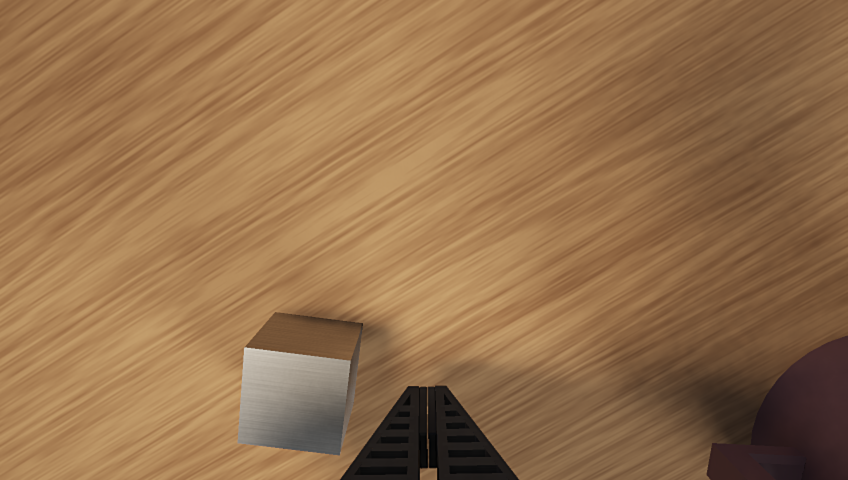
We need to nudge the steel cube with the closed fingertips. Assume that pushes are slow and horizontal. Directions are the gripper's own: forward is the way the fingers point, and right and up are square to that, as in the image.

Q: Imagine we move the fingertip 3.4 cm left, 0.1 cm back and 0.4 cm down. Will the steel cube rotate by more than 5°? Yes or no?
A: Yes

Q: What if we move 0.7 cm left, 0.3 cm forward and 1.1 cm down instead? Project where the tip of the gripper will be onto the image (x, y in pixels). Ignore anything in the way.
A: (406, 423)

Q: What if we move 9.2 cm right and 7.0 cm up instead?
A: (762, 190)
